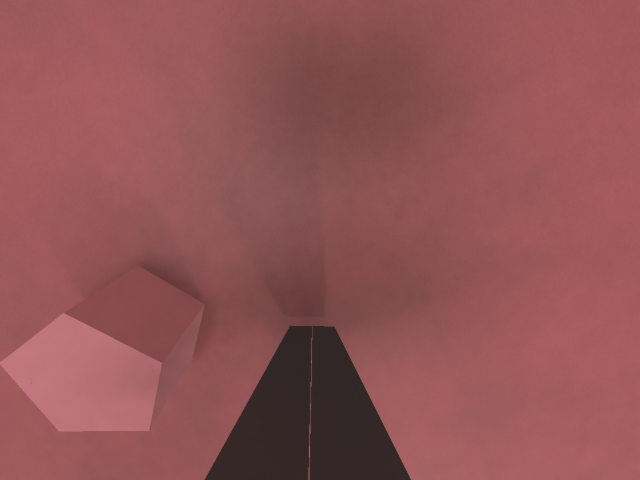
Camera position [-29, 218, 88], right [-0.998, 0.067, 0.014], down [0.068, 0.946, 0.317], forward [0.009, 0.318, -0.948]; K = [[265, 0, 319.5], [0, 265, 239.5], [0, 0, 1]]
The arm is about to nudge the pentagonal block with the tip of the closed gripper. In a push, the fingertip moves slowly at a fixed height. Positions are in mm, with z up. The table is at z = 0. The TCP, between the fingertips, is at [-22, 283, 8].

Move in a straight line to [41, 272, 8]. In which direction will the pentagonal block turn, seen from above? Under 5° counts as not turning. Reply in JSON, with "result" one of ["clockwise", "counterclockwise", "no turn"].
{"result": "counterclockwise"}

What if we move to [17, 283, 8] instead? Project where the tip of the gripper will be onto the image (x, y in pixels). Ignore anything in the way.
[204, 347]
